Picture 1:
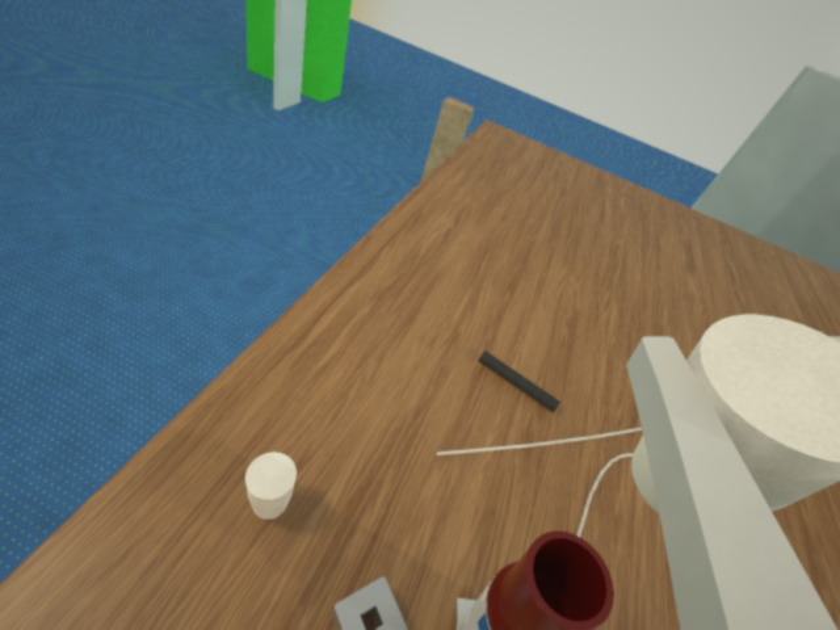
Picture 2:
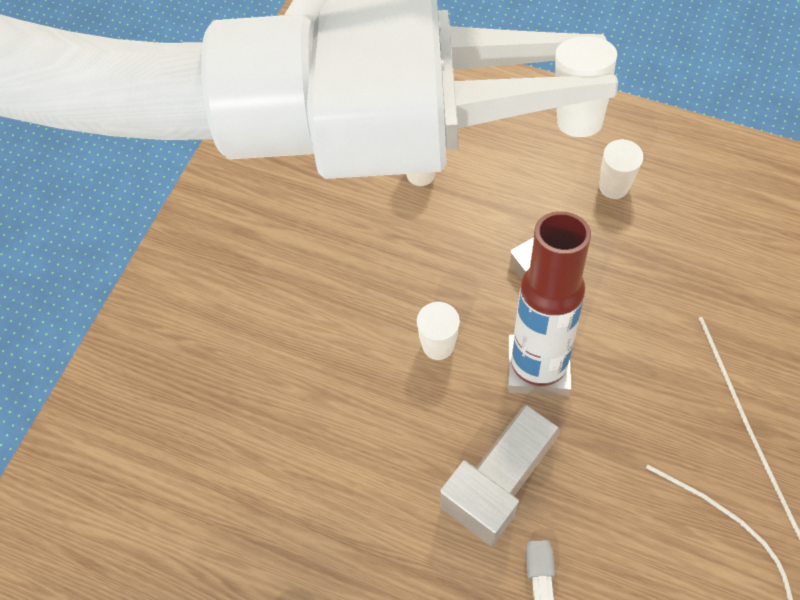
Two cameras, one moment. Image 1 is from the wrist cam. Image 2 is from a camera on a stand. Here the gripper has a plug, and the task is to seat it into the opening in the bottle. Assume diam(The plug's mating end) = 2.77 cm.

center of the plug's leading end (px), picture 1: (682, 480)
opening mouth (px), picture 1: (569, 577)
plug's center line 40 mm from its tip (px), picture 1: (787, 386)
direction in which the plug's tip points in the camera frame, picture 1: [0.00, 0.68, 0.73]
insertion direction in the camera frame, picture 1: [-0.09, 0.71, 0.70]
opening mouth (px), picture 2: (562, 231)
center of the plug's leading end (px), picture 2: (579, 123)
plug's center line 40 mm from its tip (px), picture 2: (585, 57)
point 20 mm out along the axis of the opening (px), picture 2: (566, 209)
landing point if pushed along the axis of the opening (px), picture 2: (561, 229)
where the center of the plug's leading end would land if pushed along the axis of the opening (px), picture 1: (565, 579)
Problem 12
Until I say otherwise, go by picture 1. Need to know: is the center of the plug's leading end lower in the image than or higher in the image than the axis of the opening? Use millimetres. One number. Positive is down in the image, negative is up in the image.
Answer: 0.9
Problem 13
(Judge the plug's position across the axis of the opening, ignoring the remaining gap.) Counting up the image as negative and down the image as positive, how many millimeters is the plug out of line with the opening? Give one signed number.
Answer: +0.9 mm
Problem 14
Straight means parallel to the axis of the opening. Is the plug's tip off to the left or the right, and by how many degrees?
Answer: The right, 5°
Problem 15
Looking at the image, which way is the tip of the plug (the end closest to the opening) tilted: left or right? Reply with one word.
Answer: right
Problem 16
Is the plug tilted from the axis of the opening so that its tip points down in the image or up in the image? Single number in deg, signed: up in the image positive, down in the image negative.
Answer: 3
